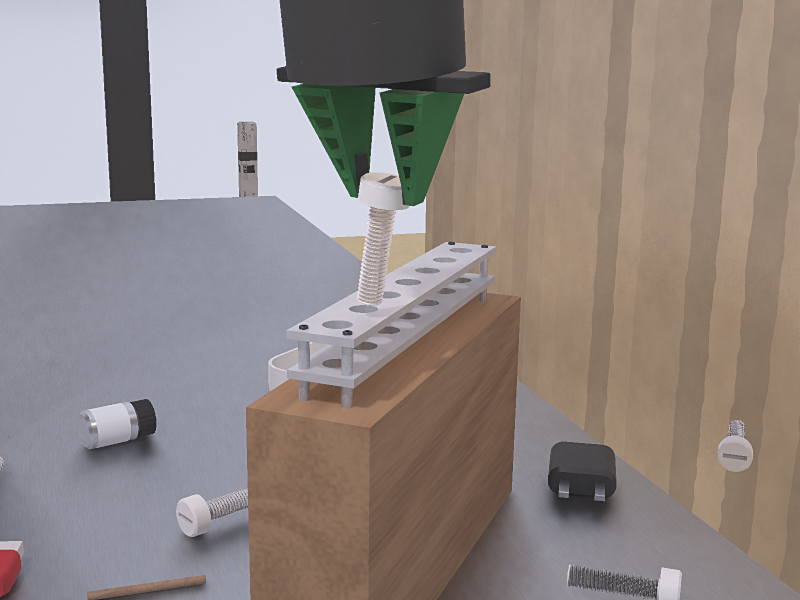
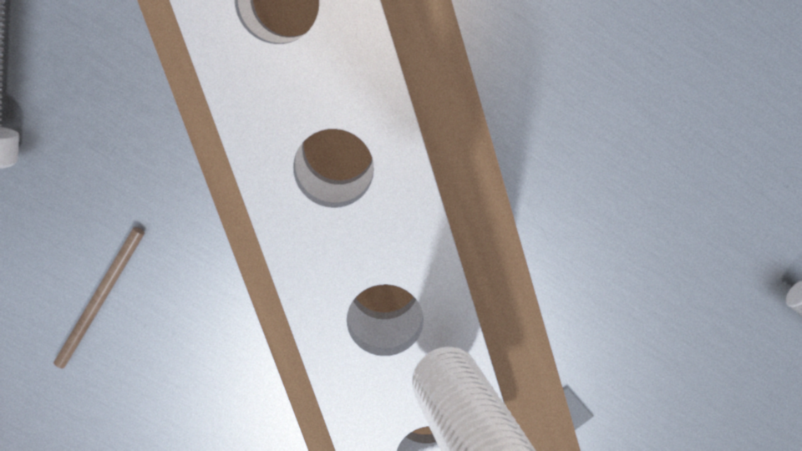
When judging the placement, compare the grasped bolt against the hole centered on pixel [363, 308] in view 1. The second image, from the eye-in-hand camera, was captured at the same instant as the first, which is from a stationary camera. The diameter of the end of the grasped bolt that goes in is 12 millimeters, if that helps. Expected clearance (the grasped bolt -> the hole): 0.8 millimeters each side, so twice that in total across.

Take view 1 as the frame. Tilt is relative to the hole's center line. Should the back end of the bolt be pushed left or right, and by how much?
Left, 7°
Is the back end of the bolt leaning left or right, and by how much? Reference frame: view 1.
Right, 7°
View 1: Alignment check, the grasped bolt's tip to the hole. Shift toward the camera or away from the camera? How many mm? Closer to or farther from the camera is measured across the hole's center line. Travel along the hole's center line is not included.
12.3 mm away
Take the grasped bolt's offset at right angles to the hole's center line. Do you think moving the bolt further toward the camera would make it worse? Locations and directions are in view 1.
Yes
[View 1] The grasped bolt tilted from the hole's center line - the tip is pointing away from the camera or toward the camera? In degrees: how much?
7° away
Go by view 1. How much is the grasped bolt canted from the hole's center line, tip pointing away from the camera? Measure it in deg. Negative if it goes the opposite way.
+7
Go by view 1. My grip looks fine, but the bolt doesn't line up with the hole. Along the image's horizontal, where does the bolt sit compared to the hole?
To the right of it.
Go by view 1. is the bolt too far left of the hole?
no
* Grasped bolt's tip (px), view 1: (369, 300)
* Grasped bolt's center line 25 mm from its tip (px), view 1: (377, 248)
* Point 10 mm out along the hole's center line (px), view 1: (363, 288)
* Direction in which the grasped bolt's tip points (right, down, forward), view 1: [-0.15, 0.92, 0.36]
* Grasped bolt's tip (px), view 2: (444, 377)
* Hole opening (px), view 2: (384, 320)
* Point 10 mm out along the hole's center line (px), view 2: (385, 342)
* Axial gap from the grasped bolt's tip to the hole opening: 7.3 mm
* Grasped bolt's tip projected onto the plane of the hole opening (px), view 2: (441, 360)
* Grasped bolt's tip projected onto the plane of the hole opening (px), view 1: (369, 316)
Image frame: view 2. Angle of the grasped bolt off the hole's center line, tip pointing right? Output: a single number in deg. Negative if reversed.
-10
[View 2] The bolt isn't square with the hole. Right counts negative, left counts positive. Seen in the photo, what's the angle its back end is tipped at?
-10°
